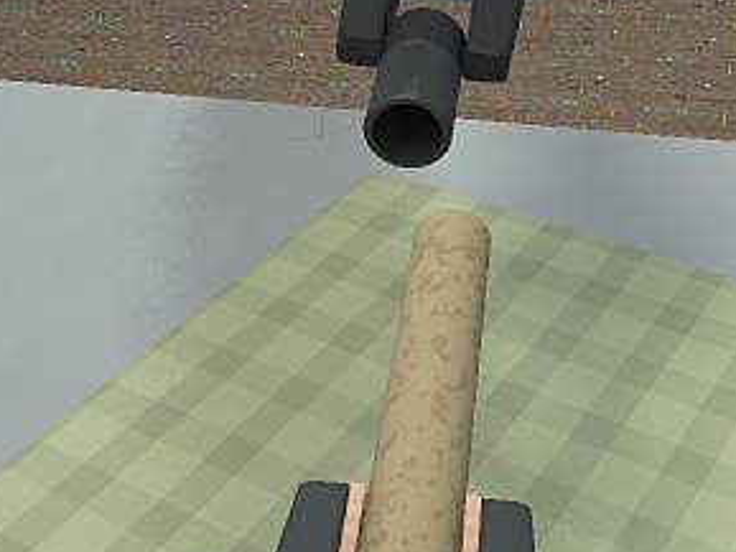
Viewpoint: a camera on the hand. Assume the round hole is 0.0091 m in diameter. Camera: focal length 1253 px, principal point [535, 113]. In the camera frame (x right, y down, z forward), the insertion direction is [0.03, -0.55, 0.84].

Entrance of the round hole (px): [407, 133]
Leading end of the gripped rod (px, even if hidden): [453, 236]
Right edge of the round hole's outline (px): [442, 139]
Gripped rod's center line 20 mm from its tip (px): [436, 359]
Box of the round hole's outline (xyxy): [372, 103, 442, 162]
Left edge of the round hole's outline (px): [372, 127]

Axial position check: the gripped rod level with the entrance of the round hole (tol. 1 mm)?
No
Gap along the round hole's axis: 20 mm
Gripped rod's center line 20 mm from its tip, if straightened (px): [436, 359]
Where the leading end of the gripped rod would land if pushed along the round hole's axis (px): [466, 138]
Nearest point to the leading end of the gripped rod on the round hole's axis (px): [387, 231]

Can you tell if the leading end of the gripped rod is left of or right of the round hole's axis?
Right
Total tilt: 0°
